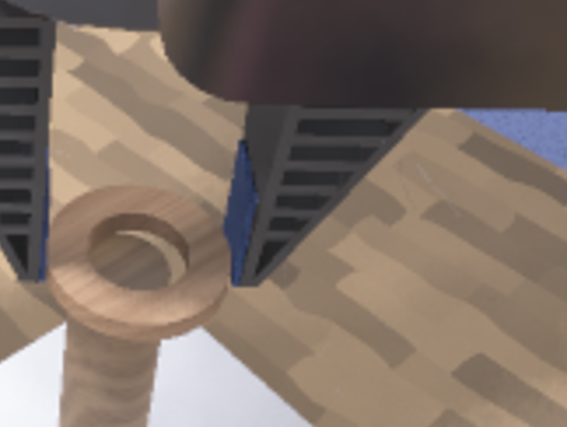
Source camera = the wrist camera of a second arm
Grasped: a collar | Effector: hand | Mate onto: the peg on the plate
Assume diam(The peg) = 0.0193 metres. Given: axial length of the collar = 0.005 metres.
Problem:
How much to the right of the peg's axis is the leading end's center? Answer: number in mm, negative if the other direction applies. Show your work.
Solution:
Leading end at (135, 268), peg at (120, 269)
Gap along the axis ≈ 0.1 mm
Pushed straight on, it lands at (135, 269)
Its miss has a component of 14.5 px right
Scale that way ≈ 5.24 px/mm
Offset = 14.5 / 5.24 = 2.8 mm
So: +2.8
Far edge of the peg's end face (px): (125, 233)
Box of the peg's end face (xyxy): [70, 232, 170, 308]
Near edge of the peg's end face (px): (115, 308)
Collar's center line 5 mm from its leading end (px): (137, 251)
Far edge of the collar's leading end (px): (142, 203)
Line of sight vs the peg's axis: 41°
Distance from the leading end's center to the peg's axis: 2.9 mm
